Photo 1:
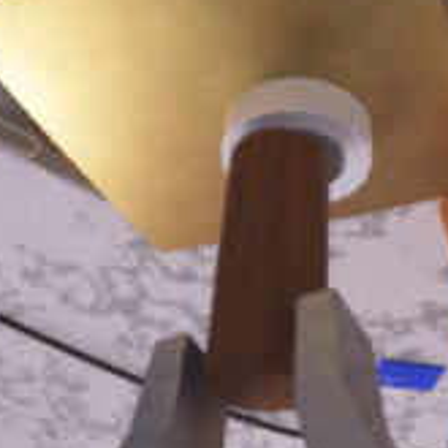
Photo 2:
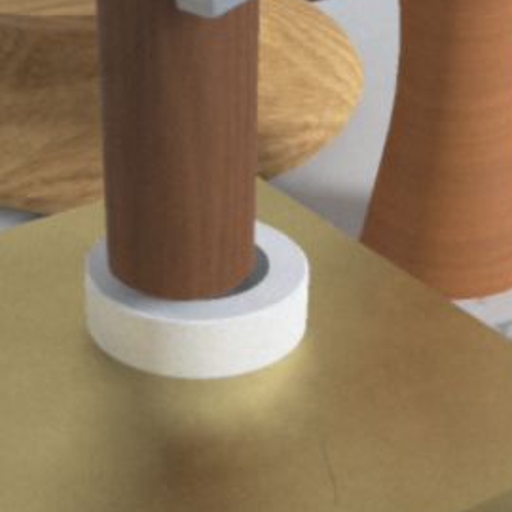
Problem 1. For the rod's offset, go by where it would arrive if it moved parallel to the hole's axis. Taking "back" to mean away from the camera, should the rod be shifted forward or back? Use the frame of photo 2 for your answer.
back

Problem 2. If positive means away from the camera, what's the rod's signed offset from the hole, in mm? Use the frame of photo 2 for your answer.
-4.2 mm

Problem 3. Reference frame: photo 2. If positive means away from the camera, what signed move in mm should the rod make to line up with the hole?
+4.2 mm

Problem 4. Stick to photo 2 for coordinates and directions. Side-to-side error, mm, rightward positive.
-2.4 mm
